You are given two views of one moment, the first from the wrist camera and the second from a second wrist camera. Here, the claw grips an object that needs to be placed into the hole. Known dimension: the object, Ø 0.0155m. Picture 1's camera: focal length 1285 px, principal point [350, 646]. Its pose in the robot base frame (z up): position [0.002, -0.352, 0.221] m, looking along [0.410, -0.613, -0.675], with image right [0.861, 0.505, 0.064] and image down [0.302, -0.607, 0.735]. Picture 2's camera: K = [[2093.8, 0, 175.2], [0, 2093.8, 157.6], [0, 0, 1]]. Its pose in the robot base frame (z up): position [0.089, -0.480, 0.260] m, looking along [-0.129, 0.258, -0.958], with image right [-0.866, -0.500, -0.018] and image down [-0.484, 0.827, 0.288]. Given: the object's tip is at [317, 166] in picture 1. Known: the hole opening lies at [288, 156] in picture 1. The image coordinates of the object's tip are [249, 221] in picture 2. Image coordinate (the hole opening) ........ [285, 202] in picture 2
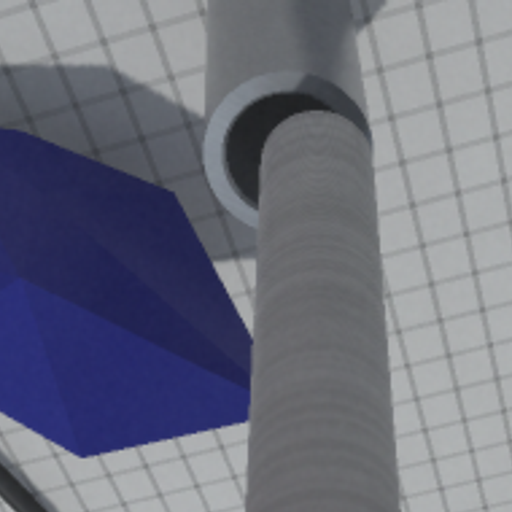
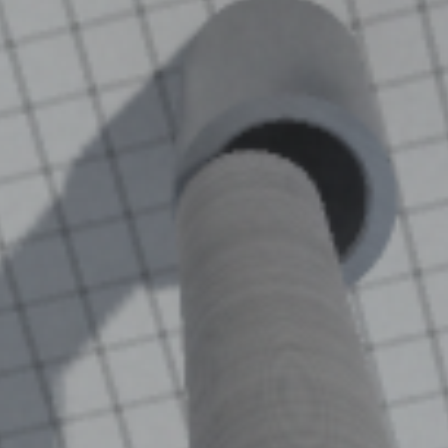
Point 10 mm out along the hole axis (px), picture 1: [291, 192]
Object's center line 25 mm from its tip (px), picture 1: [318, 263]
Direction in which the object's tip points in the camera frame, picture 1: [-0.03, -0.74, 0.68]
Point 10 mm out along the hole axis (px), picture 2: [288, 232]
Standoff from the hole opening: 4.4 mm
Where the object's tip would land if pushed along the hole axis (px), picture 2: [249, 208]
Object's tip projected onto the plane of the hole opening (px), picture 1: [315, 151]
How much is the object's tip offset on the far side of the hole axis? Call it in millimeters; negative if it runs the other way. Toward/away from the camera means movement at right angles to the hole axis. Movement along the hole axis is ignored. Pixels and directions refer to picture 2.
0.4
